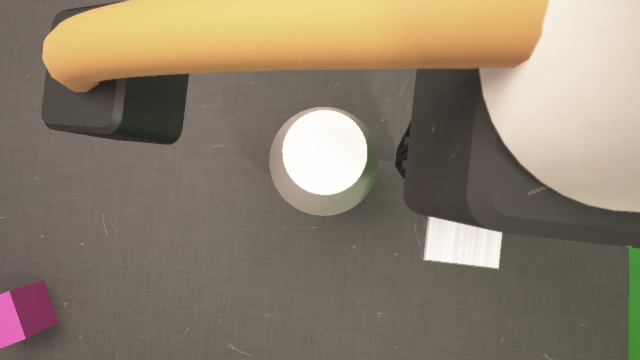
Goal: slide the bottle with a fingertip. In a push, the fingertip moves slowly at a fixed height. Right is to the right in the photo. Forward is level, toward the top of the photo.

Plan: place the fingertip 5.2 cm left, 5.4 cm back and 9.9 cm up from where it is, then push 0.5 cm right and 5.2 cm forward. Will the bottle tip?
Yes
